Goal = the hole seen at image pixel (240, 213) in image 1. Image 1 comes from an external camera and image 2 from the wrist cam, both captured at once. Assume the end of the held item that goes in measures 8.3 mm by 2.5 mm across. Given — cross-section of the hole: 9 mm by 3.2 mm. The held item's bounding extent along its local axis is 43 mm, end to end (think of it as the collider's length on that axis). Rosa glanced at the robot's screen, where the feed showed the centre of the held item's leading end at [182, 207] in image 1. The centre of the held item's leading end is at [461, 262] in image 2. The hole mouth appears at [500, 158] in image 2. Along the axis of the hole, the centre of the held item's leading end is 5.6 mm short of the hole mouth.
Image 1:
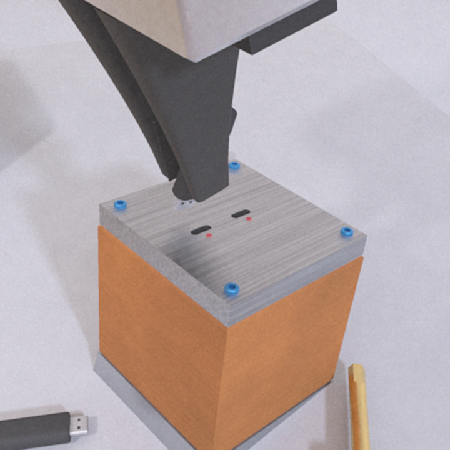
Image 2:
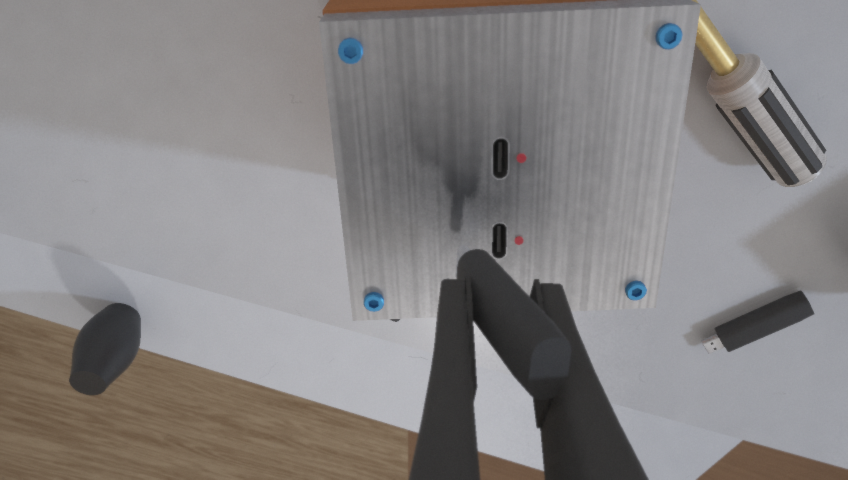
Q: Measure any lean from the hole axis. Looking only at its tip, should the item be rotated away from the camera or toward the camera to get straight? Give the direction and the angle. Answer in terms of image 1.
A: Toward the camera, 8°
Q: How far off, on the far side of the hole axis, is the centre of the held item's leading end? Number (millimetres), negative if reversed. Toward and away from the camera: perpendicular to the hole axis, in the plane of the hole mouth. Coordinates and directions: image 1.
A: -9
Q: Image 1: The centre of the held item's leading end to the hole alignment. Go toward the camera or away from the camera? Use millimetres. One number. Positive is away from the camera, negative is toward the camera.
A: +9
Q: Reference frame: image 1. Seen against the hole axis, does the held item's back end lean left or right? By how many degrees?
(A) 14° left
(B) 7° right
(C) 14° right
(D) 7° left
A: C
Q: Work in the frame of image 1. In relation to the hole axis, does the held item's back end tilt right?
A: Yes
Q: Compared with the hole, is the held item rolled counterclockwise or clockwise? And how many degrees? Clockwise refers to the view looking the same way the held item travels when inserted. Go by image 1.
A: Clockwise, 6°
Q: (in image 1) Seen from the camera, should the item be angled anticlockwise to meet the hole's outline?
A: Yes
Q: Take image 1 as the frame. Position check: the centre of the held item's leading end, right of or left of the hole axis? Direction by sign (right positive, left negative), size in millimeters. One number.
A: -22
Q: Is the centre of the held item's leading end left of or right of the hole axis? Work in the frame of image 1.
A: Left
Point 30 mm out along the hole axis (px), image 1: [249, 141]
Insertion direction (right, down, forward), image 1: [-0.09, 0.84, 0.54]
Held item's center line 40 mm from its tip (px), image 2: [542, 360]
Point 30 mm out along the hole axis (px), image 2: [520, 223]
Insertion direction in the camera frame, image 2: [-0.01, -0.48, 0.88]
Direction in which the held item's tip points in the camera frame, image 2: [-0.28, -0.37, 0.88]
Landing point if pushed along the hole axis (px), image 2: [459, 249]
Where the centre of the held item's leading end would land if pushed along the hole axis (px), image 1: [181, 220]
